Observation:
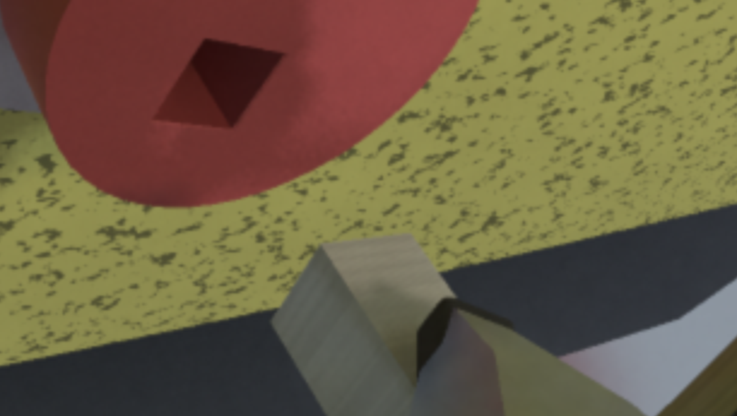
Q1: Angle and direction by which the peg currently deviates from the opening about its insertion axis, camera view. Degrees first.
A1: 9° counterclockwise
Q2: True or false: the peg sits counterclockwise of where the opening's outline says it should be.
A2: True.
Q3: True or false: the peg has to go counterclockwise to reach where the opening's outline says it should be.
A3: False.
